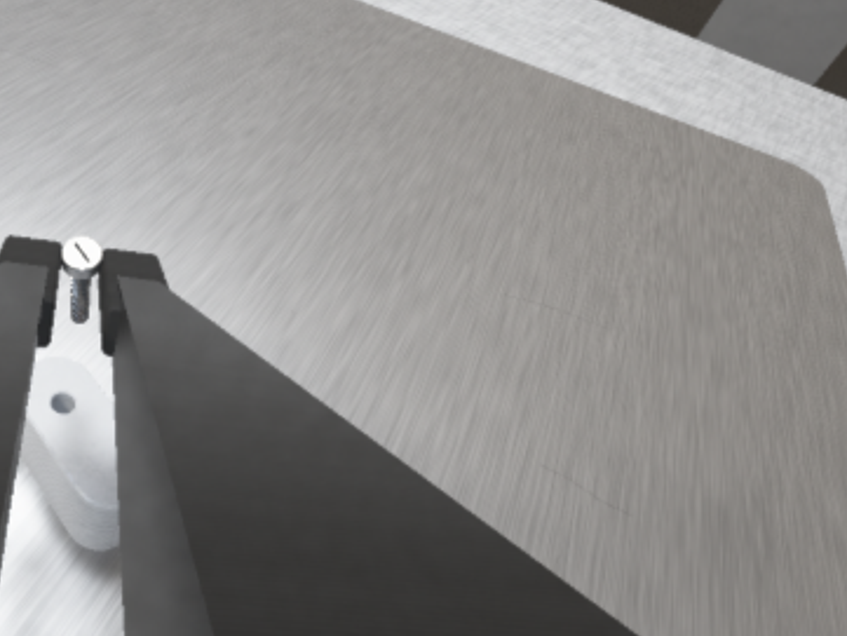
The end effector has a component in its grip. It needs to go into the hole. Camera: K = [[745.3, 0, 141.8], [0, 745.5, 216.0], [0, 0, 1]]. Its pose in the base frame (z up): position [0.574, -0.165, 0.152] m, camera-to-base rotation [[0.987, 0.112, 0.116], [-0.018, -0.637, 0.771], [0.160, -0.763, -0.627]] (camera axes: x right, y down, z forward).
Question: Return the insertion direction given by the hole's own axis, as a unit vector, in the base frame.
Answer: [0.00, 0.00, -1.00]

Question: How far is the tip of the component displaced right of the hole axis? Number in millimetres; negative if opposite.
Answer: 0.7

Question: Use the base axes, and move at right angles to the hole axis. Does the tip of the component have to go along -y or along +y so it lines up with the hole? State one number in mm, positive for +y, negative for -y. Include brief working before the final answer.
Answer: Move right ≈ -0.7 mm, along [1.00, -0.07, 0.00]
Move farther from the camera ≈ -6.1 mm, along [0.07, 1.00, 0.00]
y: -0.7 × -0.07 + -6.1 × 1.0 = -6.1 mm
So: -6.1

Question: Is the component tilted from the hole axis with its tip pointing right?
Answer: yes

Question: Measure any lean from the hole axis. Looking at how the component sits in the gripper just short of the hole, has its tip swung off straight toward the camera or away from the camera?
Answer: Its tip has swung 13° away from the camera.

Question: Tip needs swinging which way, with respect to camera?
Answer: Toward the camera.

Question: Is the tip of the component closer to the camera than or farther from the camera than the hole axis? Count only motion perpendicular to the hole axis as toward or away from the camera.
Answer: farther

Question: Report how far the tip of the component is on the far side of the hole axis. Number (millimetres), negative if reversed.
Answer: 6.1
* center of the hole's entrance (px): (63, 402)
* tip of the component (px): (79, 316)
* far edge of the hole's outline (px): (64, 392)
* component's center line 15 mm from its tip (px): (81, 276)
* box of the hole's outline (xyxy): [50, 392, 75, 412]
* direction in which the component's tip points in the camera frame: [-0.08, 0.61, 0.79]
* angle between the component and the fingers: 50°
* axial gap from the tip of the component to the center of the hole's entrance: 21.0 mm
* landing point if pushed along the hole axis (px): (69, 380)
